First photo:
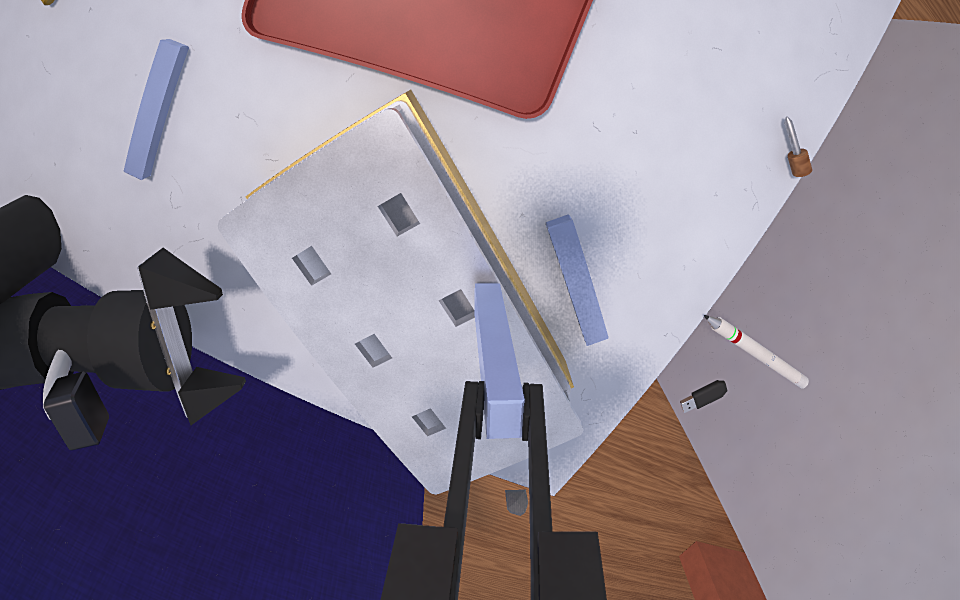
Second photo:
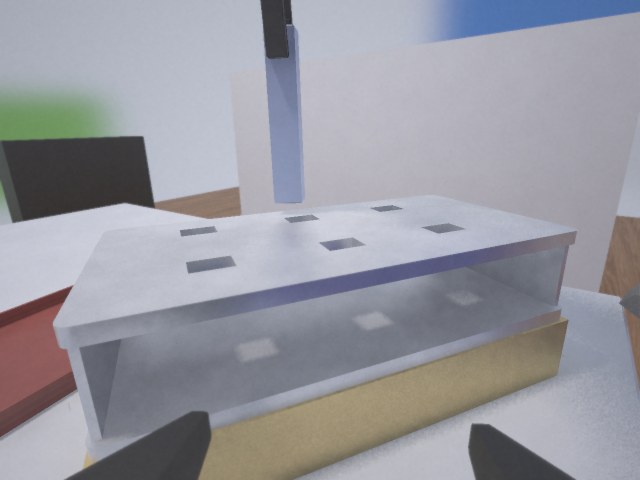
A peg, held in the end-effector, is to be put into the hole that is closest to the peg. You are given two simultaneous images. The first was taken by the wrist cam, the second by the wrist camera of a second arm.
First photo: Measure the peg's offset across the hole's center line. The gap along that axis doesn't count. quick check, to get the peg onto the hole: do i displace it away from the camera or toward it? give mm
away from the camera, 8.8 mm
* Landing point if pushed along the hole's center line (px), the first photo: [486, 291]
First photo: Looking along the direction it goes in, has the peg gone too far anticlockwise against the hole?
No
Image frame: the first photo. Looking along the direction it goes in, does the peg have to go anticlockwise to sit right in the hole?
Yes
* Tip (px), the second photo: [290, 201]
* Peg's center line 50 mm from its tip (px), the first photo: [494, 349]
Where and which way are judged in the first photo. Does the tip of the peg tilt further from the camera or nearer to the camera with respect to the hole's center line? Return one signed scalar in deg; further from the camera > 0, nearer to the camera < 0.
1
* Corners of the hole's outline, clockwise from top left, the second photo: [283, 217], [311, 214], [320, 219], [290, 223]
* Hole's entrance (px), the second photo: [301, 218]
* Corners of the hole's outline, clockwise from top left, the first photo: [438, 300], [460, 288], [477, 316], [455, 327]
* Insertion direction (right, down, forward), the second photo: [0.02, 0.95, 0.30]
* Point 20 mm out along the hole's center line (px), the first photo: [458, 327]
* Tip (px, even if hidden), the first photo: [486, 298]
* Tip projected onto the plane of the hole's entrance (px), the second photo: [290, 213]
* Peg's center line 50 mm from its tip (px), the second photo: [285, 118]
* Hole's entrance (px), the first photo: [458, 308]
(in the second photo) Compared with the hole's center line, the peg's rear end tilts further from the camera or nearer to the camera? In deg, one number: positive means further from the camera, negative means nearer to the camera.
1
